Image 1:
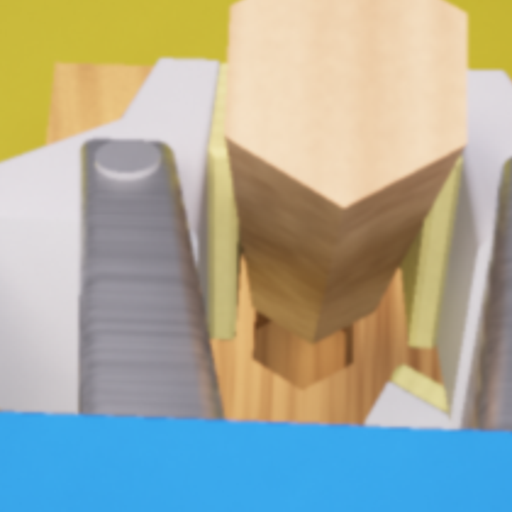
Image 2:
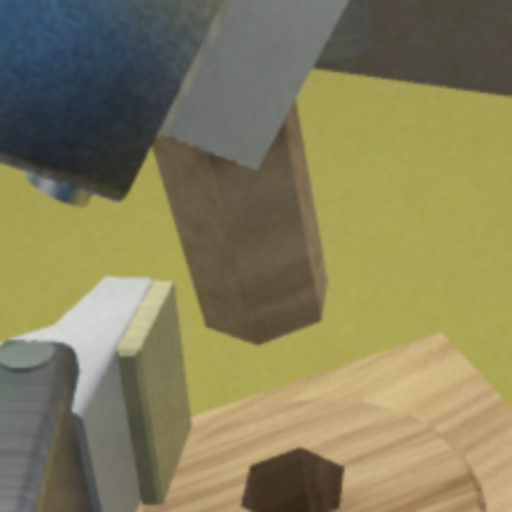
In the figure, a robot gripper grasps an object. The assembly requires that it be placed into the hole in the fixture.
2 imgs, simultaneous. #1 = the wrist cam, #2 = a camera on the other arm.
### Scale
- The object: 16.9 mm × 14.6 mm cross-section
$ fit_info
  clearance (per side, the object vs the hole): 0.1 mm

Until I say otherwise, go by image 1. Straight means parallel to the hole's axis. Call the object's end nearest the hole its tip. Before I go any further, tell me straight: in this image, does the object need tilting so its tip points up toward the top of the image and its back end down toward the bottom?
No
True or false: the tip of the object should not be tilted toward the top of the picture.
True
